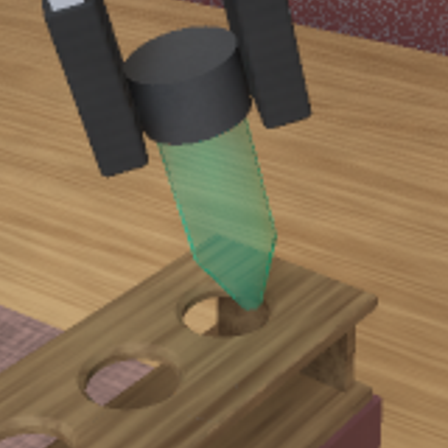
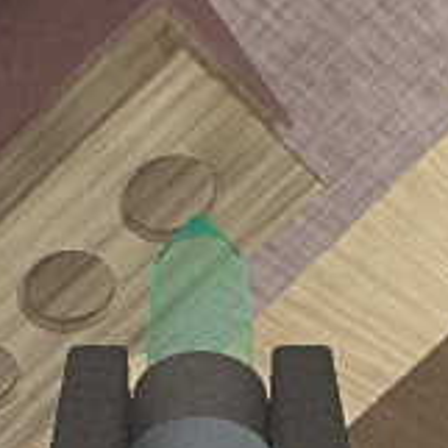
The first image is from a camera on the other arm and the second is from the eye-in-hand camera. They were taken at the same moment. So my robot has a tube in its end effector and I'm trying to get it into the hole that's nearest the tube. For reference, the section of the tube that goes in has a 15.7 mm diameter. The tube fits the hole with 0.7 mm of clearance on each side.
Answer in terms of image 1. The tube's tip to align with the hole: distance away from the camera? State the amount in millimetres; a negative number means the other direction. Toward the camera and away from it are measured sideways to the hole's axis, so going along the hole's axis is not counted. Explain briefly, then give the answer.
Image 1: tip at (251, 303), hole at (225, 307)
Image 2: tip at (199, 222), hole at (172, 198)
Let g be the gap along the axis, d the offset away from image 1's camera, and s the offset to the right in image 1
s ≈ 5.0 mm
In image 1 it looks 0.6 mm out along the axis: 0.83 g + 0.56 d - 0.01 s = 0.6
In image 2 it looks 5.7 mm out along the axis: 0.55 g - 0.77 d + 0.33 s = 5.7
Solving: g = 2.9 mm, d = -3.2 mm
So: 3.2
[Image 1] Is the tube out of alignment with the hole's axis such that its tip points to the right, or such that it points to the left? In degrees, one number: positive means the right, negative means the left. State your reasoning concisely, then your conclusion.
Tip at (251, 303)
50 mm back along its center line: (183, 67)
If it were straight, that would be at (244, 49)
The difference has a component of 61.3 px to the left
At about 6.17 px/mm, that's 61.3 / 6.17 = 9.9 mm
Its rear end leans asin(9.9 / 50) = 11° that way, so its tip points to the right
So: 11
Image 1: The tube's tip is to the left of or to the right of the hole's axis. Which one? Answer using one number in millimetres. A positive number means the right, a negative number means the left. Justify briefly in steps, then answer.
Tip at (251, 303), hole at (225, 307)
Gap along the axis ≈ 2.9 mm
Pushed straight in, it lands at (252, 316)
Its miss has a component of 25.9 px to the right
Scale that way ≈ 5.21 px/mm
Offset = 25.9 / 5.21 = 5.0 mm
So: 5.0
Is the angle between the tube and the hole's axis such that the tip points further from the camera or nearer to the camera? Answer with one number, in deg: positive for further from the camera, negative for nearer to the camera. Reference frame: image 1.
4
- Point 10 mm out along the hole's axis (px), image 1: (223, 263)
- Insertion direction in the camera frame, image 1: [0.02, 0.81, 0.58]
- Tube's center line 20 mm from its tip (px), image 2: (199, 296)
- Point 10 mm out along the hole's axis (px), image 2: (182, 229)
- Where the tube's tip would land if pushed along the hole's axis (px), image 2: (196, 213)
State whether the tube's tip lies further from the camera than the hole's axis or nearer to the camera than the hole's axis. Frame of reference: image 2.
Further
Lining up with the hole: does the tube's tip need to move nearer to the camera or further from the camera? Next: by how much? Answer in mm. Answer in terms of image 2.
4.9 mm nearer
